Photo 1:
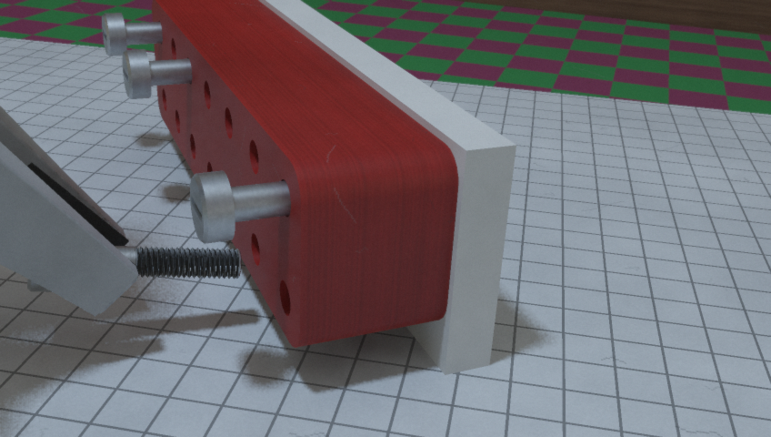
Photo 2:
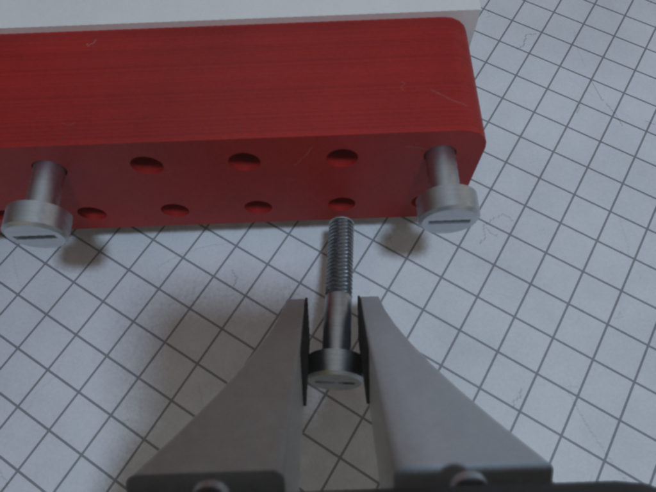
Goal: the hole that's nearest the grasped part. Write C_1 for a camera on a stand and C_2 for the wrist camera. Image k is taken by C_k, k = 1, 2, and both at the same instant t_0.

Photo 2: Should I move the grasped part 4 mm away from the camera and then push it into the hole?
Not yet. That move goes the wrong way. Swing the grasped part's rear end 4° right and 9° away from the camera, pivoting on its tip. Move the grasped part 4 mm toward the camera. Then guide it straight in.
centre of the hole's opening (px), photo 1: (255, 249)
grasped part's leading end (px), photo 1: (238, 263)
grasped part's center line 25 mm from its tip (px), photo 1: (139, 261)
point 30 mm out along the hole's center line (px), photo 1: (137, 266)
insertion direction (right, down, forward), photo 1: [0.92, -0.13, 0.37]
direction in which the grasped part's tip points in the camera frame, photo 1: [0.93, 0.04, 0.37]
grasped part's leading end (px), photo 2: (341, 222)
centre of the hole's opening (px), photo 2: (341, 204)
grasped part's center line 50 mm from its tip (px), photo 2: (335, 380)
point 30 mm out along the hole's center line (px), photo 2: (346, 297)
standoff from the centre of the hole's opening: 5 mm
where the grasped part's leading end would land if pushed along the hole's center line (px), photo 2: (341, 209)
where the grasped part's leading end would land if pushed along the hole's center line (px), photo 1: (255, 261)
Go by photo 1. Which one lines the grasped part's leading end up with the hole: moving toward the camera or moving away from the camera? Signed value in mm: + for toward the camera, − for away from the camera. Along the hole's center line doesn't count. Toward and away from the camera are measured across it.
2
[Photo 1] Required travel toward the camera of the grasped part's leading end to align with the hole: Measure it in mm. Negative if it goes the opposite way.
2
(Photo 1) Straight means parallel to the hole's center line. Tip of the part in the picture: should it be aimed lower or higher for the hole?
higher
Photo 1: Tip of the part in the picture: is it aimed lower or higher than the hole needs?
lower
